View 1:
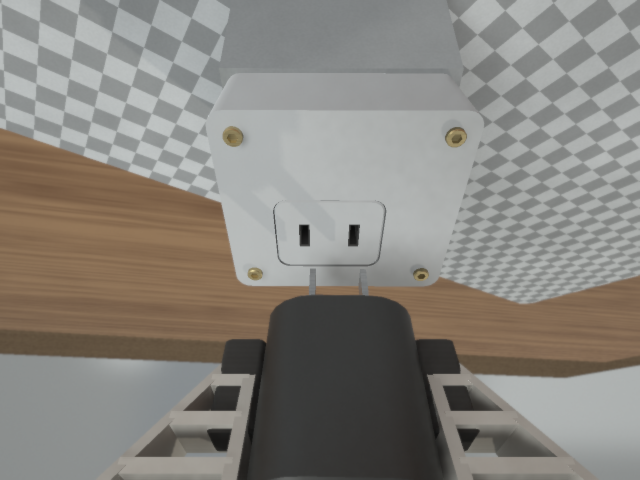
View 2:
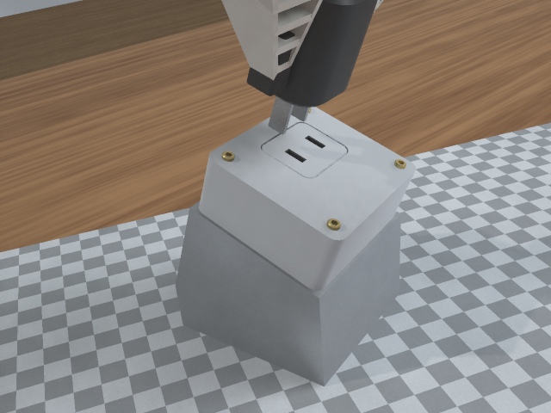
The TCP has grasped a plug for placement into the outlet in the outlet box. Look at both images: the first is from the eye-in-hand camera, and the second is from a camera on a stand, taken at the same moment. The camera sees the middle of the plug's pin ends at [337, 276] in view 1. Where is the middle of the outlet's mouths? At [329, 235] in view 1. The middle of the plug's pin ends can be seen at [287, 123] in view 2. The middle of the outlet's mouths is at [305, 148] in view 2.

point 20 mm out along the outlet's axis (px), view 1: [330, 295]
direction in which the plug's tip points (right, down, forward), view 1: [0.02, -0.66, 0.75]
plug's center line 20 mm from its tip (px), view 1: [339, 342]
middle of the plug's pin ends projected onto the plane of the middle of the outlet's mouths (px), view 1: [336, 259]
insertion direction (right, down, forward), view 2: [-0.22, 0.73, 0.65]
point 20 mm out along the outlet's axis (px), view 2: [321, 99]
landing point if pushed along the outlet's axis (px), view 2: [282, 139]
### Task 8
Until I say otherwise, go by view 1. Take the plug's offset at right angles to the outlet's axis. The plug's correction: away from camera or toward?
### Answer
Toward the camera.
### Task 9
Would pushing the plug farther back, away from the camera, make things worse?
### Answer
Yes
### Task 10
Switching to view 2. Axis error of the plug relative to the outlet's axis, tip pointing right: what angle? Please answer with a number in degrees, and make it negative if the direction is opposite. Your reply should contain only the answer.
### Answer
0
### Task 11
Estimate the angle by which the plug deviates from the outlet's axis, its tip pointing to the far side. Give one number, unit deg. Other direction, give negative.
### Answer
-1
